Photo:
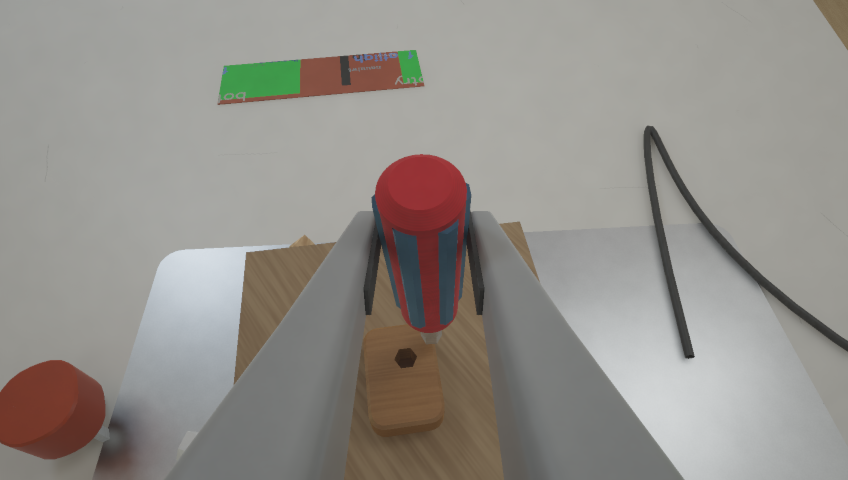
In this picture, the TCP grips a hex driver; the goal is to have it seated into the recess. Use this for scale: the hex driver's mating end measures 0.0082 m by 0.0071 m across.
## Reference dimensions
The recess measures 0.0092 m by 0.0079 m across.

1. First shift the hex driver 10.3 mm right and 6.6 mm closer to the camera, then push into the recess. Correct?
No. That move goes the wrong way. Tilt the hex driver's tail end 2° right and 8° farther from the camera, pivoting on its leading end. Twist it 8° counterclockwise, as seen from its tail end. Shift the hex driver 10.3 mm left and 6.6 mm closer to the camera. Then push it straight in.
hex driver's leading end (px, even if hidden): (431, 335)
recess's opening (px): (405, 357)
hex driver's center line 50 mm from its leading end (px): (427, 286)
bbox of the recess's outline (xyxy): [394, 348, 416, 368]
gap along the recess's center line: 5.7 mm
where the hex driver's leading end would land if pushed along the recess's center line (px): (431, 341)
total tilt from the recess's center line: 9°
